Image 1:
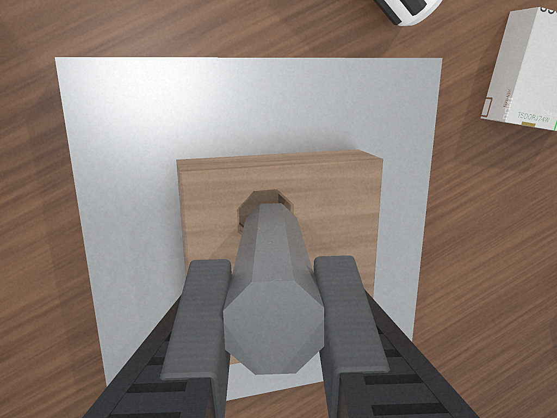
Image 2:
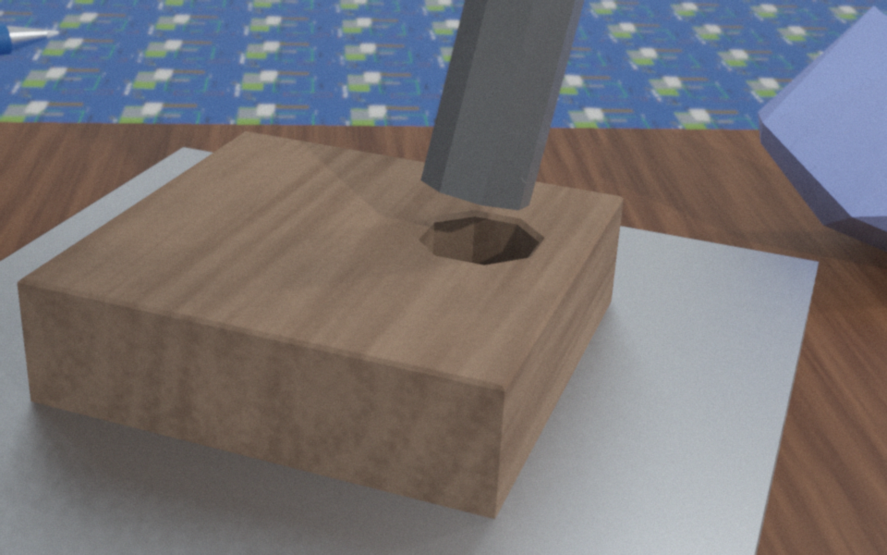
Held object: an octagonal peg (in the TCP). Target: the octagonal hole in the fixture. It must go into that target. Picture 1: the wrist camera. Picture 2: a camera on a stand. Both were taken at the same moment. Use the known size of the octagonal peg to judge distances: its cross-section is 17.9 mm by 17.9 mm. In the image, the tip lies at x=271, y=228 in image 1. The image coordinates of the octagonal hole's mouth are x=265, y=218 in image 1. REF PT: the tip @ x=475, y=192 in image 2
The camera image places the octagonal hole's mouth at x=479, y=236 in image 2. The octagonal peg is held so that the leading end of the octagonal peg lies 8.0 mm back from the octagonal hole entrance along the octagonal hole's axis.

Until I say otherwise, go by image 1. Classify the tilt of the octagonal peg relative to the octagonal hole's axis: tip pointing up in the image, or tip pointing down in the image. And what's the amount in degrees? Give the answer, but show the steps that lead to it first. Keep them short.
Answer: Tip at x=271, y=228
50 mm back along its center line: x=272, y=277
If it were straight, that would be at x=323, y=296
The difference has a component of 22.0 px up in the image
At about 3.7 px/mm, that's 22.0 / 3.7 = 5.9 mm
Its rear end leans asin(5.9 / 50) = 7° that way, so its tip points down in the image
So: Down, 7 deg
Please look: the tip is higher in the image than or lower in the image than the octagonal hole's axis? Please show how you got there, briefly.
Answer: Tip at x=271, y=228, octagonal hole at x=265, y=218
Gap along the axis ≈ 8.0 mm
Pushed straight in, it lands at x=266, y=221
Its miss has a component of 3.1 px down in the image
Scale that way ≈ 2.57 px/mm
Offset = 3.1 / 2.57 = 1.2 mm
So: Lower
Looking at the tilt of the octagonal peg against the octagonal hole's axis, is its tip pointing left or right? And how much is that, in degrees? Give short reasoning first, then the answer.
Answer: Tip at x=271, y=228
50 mm back along its center line: x=272, y=277
If it were straight, that would be at x=323, y=296
The difference has a component of 48.8 px left
At about 3.96 px/mm, that's 48.8 / 3.96 = 12.3 mm
Its rear end leans asin(12.3 / 50) = 14° that way, so its tip points right
So: Right, 14 deg
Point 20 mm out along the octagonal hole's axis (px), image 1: x=280, y=237
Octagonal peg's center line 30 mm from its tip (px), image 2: x=519, y=19
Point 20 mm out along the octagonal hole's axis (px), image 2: x=486, y=127
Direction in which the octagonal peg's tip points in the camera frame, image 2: [-0.24, 0.94, 0.25]
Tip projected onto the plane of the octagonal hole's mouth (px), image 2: x=472, y=235
